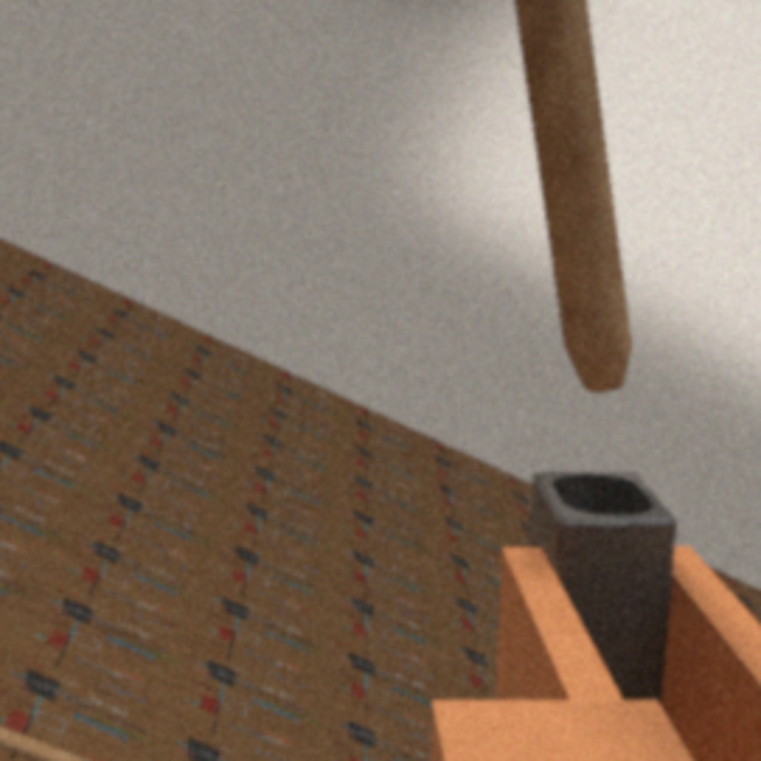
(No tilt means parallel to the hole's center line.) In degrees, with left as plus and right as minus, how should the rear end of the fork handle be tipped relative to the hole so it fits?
-11°
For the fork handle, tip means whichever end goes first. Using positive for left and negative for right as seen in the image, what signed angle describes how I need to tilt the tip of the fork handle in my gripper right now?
11°
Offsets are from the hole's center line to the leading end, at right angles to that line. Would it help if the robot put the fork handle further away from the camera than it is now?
No
